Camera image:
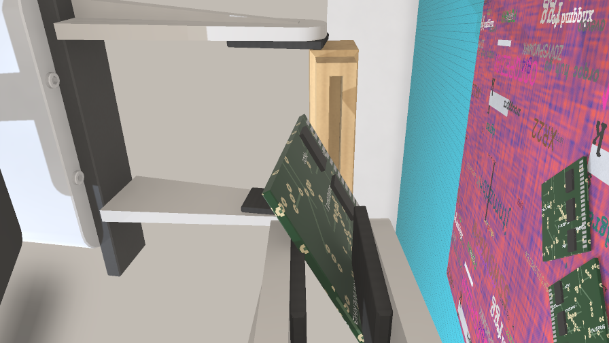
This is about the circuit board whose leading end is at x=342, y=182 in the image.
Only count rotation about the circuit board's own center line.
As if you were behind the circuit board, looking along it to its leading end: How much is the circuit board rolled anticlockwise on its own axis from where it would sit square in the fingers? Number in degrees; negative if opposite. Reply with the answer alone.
30.1
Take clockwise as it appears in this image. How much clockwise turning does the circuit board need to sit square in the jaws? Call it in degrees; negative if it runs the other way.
30.1
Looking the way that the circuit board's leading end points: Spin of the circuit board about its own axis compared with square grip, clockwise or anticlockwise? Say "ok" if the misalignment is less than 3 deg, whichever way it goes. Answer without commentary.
anticlockwise
